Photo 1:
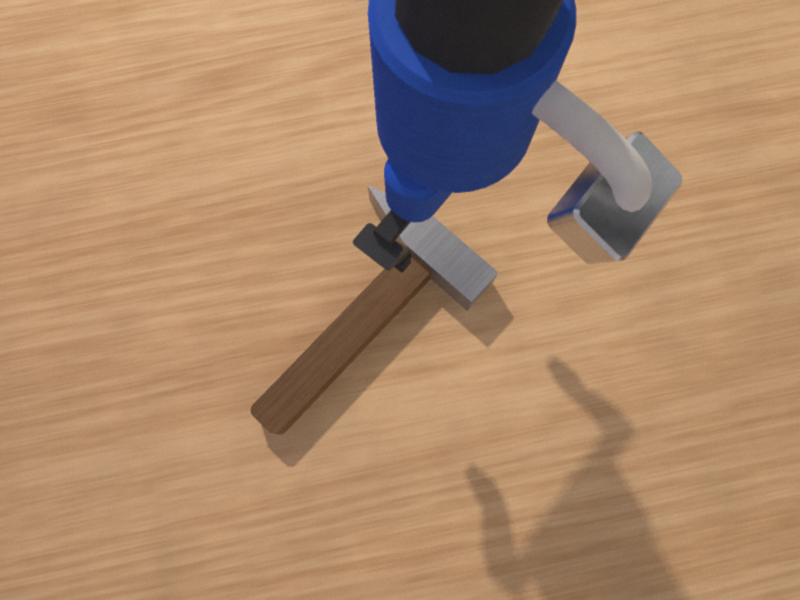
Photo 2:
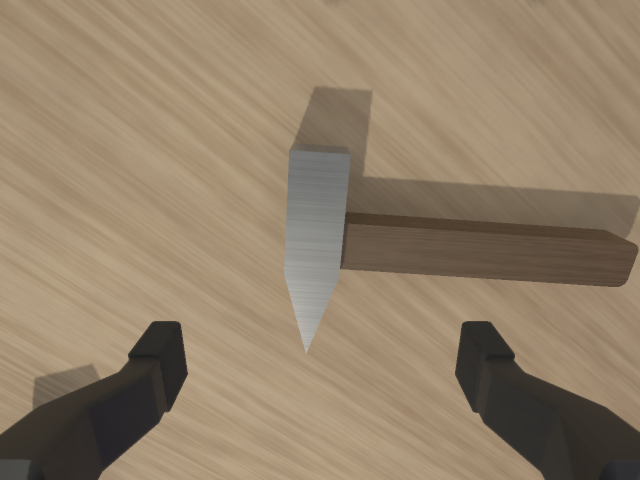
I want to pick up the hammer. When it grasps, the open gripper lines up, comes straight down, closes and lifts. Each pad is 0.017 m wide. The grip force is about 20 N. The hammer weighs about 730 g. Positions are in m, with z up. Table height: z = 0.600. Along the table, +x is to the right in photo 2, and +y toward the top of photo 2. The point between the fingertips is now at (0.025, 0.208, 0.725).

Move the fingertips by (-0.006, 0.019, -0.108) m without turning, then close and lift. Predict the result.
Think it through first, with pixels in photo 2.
Open fingertips: (235, 200) and (386, 200)
Their height above the table: 0.017 m
Way in: clear.
The fingers overlap it by 0.014 m from their tips.
Width at the pads: 0.031 m
Once gripped, the pads press on it head-on.
Weight: about 730 g
Center of mass: (328, 234), 0.021 m horizontally from the middle of where it's gripped
The pads can hold that.
Answer: It's held firmly, and lifts cleanly.

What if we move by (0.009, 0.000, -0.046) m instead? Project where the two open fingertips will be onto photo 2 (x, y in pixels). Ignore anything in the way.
(243, 281) and (443, 281)

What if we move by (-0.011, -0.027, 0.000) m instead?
(161, 417) and (414, 417)
